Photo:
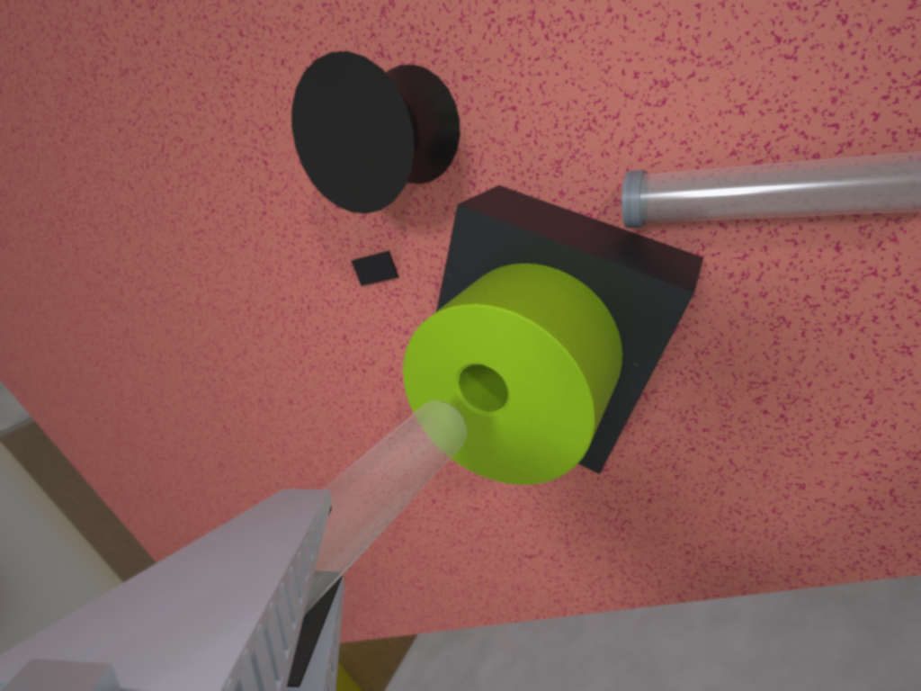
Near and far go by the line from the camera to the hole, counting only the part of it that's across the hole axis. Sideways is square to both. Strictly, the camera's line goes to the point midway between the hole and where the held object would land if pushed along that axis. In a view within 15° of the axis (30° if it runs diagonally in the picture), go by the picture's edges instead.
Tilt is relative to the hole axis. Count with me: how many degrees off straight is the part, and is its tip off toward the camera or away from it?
5 degrees, away from the camera.
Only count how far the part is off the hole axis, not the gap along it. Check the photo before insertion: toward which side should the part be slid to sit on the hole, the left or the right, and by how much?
The right, 2.6 mm
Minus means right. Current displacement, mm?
2.6 mm
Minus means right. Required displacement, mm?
-2.6 mm
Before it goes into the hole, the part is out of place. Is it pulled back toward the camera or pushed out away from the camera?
Pushed out
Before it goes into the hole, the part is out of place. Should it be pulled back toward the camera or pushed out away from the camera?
Pulled back
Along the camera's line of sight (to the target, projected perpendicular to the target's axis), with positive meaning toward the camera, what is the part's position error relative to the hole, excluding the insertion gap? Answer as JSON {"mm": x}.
{"mm": -6.7}
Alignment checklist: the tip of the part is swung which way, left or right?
right
